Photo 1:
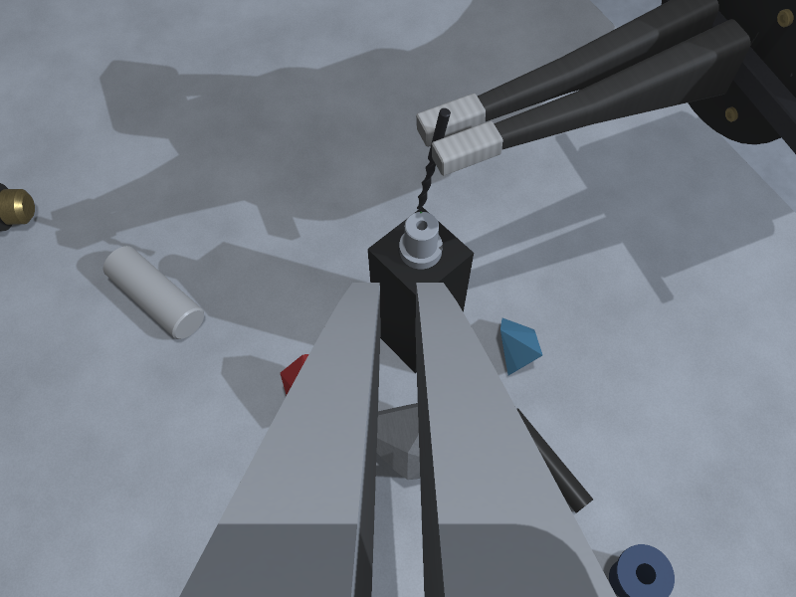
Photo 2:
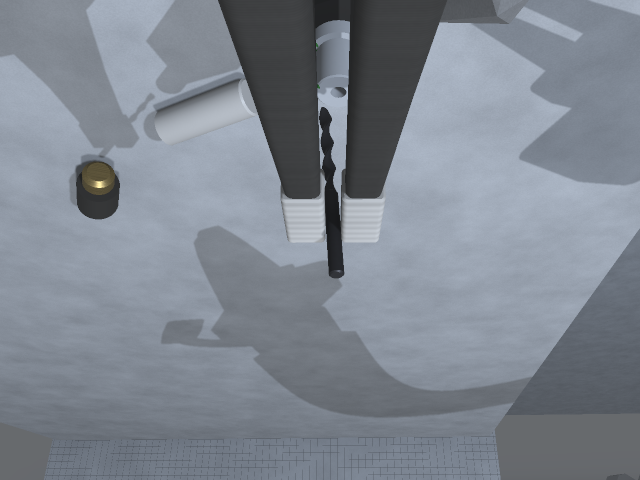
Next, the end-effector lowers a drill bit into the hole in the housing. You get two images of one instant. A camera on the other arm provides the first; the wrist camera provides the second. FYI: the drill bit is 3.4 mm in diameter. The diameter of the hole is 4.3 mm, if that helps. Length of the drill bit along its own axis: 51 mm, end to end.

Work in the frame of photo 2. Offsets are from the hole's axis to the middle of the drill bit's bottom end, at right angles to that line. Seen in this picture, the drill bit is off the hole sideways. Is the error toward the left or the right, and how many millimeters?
Toward the left, 3.6 mm
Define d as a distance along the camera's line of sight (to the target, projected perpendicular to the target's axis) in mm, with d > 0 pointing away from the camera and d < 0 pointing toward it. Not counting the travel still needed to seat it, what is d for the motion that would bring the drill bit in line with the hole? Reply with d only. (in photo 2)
0.7
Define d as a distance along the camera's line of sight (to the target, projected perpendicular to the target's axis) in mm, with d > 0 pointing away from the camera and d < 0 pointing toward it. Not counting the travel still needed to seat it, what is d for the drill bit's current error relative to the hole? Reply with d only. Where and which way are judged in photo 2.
-0.7
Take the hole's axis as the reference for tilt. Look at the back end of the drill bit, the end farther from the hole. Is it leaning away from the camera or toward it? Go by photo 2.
Toward it
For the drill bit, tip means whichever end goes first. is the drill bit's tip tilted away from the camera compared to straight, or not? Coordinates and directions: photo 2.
yes
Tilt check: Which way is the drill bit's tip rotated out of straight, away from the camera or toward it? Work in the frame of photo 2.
The tip is rotated 6° away from the camera.
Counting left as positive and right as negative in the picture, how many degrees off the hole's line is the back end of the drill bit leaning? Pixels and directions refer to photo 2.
-3°
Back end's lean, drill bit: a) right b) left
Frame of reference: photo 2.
a
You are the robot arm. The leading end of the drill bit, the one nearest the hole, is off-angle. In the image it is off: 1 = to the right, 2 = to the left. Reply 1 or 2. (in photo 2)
2
